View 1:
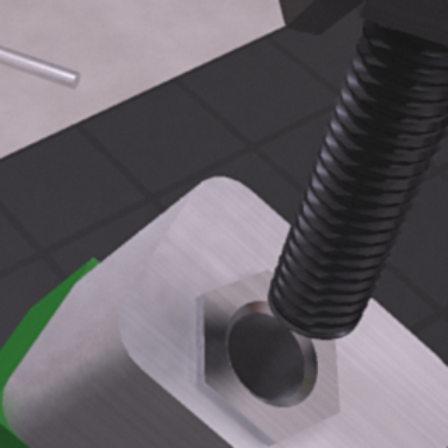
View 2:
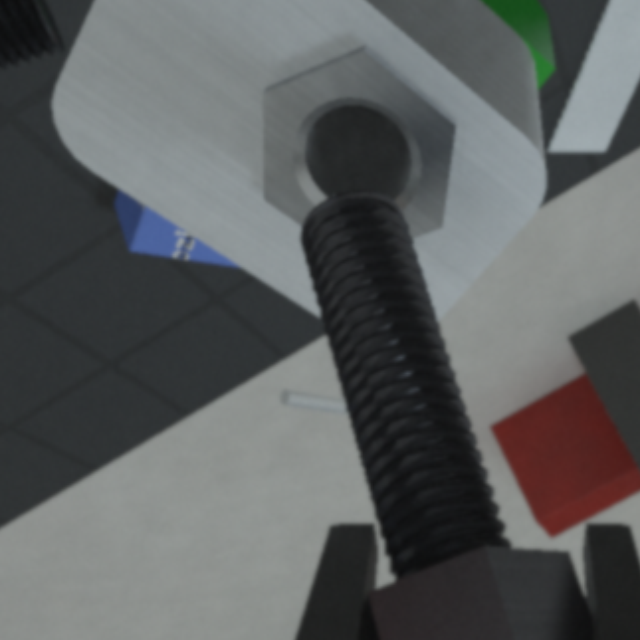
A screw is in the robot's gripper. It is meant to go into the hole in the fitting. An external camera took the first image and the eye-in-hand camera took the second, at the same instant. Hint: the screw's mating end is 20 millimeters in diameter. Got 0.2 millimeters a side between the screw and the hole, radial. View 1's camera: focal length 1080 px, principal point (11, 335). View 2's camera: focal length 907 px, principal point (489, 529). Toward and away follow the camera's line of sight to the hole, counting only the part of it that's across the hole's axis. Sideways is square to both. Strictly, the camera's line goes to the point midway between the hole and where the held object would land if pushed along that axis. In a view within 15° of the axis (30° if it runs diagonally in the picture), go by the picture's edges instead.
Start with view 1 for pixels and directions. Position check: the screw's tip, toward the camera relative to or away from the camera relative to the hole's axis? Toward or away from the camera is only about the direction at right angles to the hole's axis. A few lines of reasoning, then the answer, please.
View 1: tip at (312, 307), hole at (272, 353)
View 2: tip at (352, 227), hole at (357, 164)
Let g be the gap along the axis, d the offset away from view 1's camera, and s the offset downward in view 1
s ≈ -4.7 mm
In view 1 it looks 11.7 mm out along the axis: 0.68 g + 0.73 d + 0.01 s = 11.7
In view 2 it looks 1.7 mm across the axis (right is positive): -0.73 d - 0.69 s = 1.7
Solving: g = 15.0 mm, d = 2.1 mm
Answer: Away

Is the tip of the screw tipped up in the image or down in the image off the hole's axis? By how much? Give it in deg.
28° down

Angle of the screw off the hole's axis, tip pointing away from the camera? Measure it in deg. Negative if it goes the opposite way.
+7

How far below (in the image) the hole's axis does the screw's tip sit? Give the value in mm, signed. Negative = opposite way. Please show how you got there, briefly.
Tip at (312, 307), hole at (272, 353)
Gap along the axis ≈ 15.0 mm
Pushed straight in, it lands at (268, 331)
Its miss has a component of 21.6 px up in the image
Scale that way ≈ 4.62 px/mm
Offset = 21.6 / 4.62 = 4.7 mm
Answer: -4.7
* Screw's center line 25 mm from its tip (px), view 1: (349, 217)
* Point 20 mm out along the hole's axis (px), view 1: (333, 322)
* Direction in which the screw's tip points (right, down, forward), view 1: [-0.07, 0.66, 0.74]
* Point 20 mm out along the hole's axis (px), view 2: (345, 212)
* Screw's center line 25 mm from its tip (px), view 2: (385, 339)
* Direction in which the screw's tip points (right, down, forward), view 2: [-0.28, -0.89, 0.35]
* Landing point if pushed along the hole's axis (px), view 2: (360, 190)
